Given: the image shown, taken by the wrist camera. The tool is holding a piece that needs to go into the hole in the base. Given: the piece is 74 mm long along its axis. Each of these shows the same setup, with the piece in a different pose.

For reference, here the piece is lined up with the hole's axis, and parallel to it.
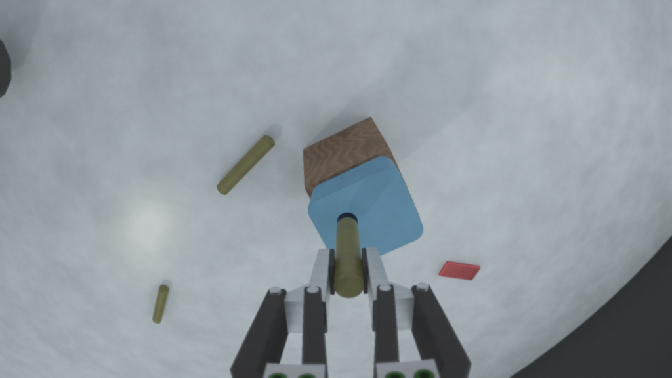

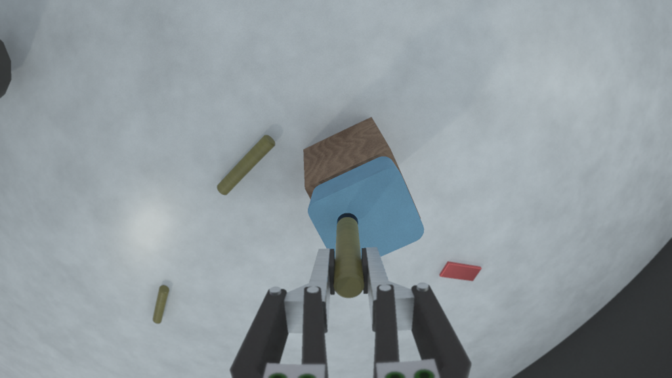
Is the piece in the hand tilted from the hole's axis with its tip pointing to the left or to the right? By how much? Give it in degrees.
0.2° left

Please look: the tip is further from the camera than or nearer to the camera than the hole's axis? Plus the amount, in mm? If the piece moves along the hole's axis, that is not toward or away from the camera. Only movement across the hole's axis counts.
0 mm

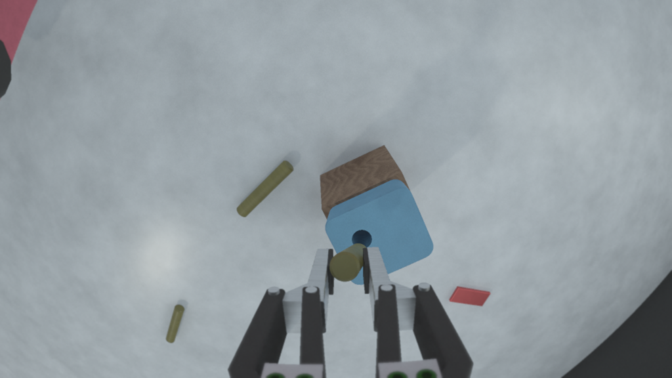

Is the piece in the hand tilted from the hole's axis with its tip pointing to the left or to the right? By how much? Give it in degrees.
4.6° right

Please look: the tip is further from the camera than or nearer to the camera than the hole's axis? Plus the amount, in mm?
3 mm further

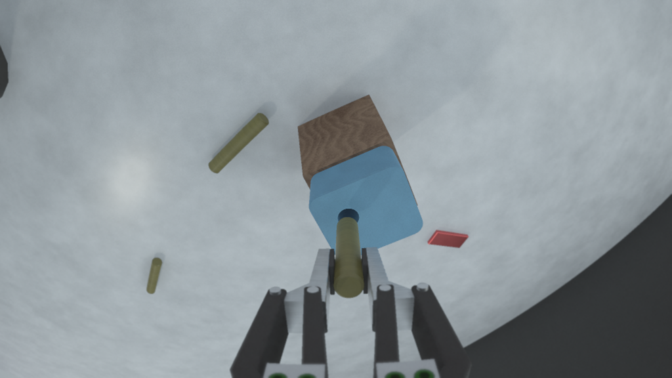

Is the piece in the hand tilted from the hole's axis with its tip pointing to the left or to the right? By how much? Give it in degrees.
1.6° right

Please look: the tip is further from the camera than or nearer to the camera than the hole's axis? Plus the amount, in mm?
1 mm further

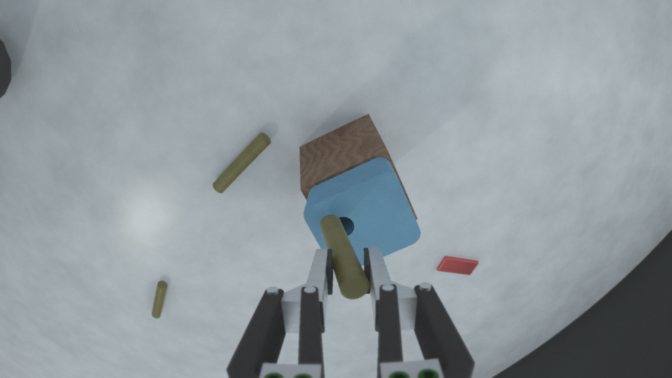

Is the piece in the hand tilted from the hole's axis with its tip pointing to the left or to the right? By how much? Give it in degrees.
10.8° left

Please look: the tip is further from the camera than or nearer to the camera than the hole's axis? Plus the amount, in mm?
4 mm nearer

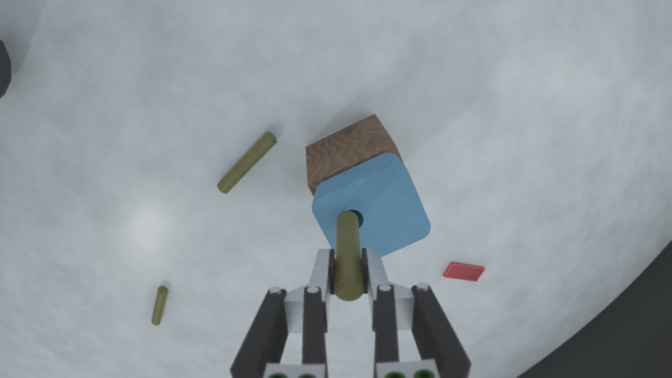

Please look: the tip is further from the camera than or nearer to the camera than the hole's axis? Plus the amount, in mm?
1 mm nearer

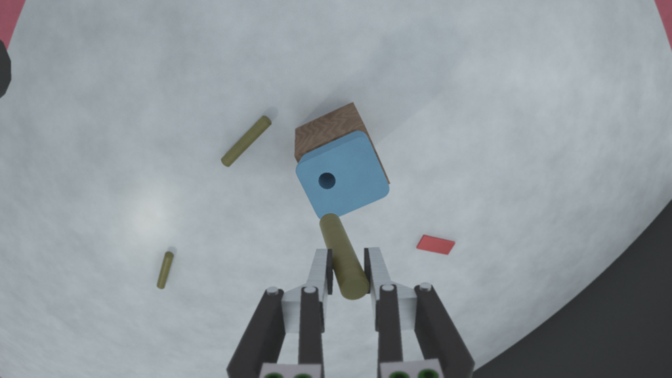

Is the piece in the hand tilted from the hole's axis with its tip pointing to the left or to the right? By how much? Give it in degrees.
11.7° left

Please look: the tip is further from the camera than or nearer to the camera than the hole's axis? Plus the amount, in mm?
8 mm further

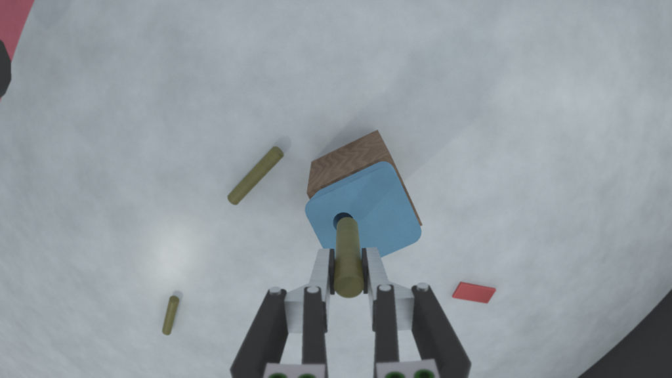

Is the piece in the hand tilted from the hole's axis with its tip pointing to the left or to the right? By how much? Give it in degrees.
6.7° left
